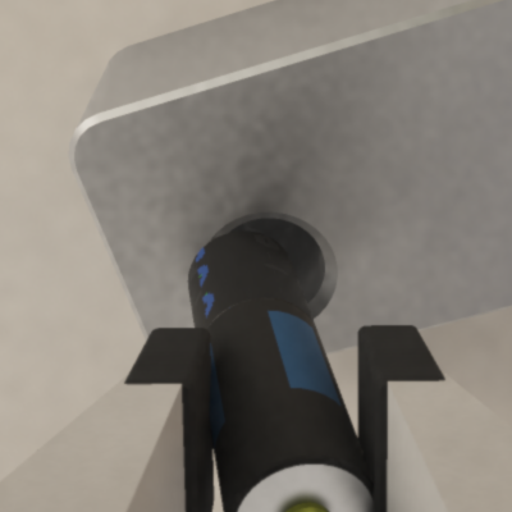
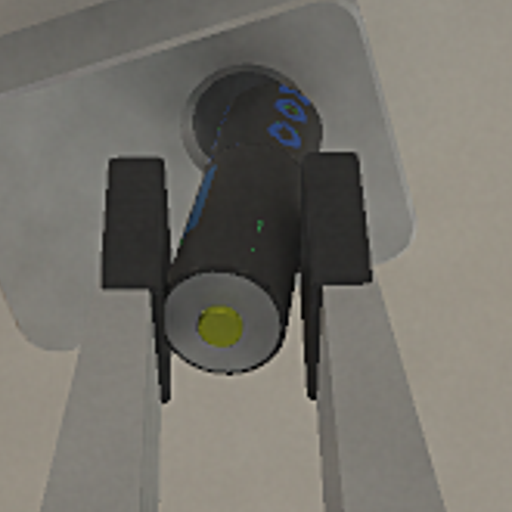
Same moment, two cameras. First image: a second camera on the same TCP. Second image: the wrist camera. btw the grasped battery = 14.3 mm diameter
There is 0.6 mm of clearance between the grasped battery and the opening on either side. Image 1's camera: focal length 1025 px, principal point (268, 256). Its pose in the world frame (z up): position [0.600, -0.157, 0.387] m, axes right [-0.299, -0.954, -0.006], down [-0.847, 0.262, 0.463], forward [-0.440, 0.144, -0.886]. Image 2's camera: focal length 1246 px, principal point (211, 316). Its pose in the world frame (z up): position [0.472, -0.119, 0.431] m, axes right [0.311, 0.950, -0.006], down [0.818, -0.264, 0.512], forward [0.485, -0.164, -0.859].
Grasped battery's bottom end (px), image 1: (240, 278)
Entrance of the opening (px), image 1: (268, 274)
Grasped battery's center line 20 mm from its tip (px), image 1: (260, 354)
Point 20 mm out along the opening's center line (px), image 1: (267, 356)
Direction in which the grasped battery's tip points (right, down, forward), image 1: [-0.14, -0.42, 0.90]
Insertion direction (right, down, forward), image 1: [0.01, -0.46, 0.89]
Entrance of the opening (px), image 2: (246, 127)
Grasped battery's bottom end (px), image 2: (272, 130)
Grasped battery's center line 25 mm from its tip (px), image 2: (250, 213)
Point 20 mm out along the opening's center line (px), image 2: (249, 186)
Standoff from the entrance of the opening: 1.1 mm
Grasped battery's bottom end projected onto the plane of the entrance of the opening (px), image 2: (272, 127)
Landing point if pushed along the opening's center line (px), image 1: (241, 274)
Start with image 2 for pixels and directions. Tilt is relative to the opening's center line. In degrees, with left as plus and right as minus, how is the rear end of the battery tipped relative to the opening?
+8.6°
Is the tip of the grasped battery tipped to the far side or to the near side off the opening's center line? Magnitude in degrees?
1.7° to the near side
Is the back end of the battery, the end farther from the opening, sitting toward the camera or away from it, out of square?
Away from it
